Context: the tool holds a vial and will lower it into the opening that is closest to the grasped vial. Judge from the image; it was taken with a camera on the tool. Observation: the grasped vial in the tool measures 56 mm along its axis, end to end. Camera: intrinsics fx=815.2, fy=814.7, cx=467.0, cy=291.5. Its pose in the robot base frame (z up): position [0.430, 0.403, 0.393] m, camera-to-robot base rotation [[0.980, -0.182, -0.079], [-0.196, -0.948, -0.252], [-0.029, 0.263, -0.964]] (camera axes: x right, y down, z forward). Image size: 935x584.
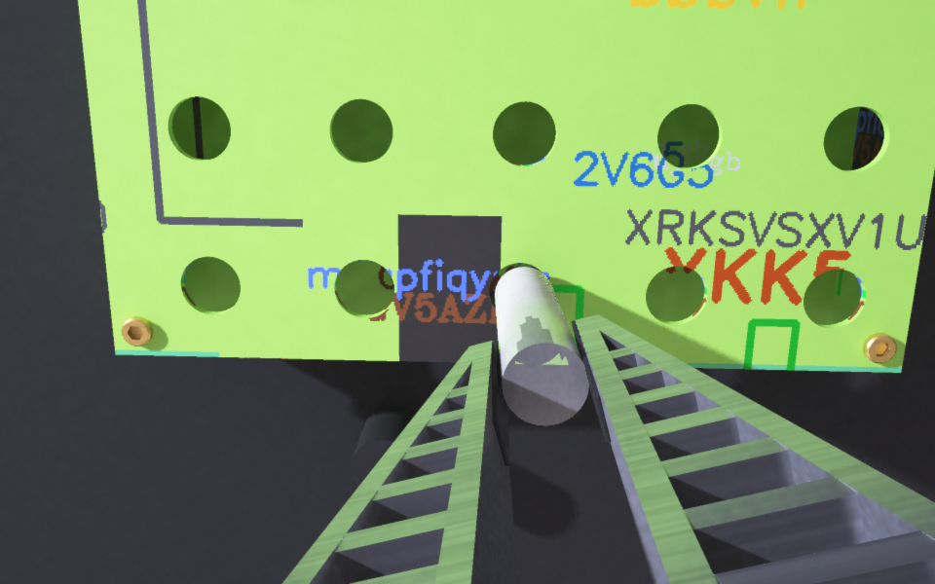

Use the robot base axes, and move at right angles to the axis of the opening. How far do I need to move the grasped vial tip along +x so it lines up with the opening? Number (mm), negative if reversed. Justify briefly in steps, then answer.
Move right ≈ -0.8 mm, along [1.00, -0.05, 0.00]
Move farther from the camera ≈ 0.1 mm, along [-0.05, -1.00, 0.00]
x: -0.8 × 1.0 + 0.1 × -0.05 = -0.8 mm
Answer: -0.8
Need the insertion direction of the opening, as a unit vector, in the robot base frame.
[0.00, 0.00, -1.00]
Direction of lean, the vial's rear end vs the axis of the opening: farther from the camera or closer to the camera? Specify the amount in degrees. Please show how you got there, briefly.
Tip at (523, 294)
50 mm back along its center line: (542, 371)
If it were straight, that would be at (537, 388)
The difference has a component of 15.7 px closer to the camera
At about 6.62 px/mm, that's 15.7 / 6.62 = 2.4 mm
Its rear end leans asin(2.4 / 50) = 3° that way, so its tip points farther from the camera
Answer: closer, 3 degrees
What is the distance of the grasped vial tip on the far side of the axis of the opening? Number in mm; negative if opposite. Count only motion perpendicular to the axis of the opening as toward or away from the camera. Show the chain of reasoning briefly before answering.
Tip at (523, 294), opening at (519, 292)
Gap along the axis ≈ 2.4 mm
Pushed straight in, it lands at (523, 291)
Its miss has a component of 0.6 px closer to the camera
Scale that way ≈ 4.73 px/mm
Offset = 0.6 / 4.73 = 0.1 mm
Answer: -0.1
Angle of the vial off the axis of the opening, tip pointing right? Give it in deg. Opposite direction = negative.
-1
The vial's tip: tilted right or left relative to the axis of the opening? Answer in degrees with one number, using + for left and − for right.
1
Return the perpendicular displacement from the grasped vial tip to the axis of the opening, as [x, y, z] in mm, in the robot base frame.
[-0.8, -0.1, 0.0]
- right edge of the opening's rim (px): (549, 288)
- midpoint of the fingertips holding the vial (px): (538, 349)
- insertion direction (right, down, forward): [0.03, -0.26, 0.96]
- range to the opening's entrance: 16.6 cm
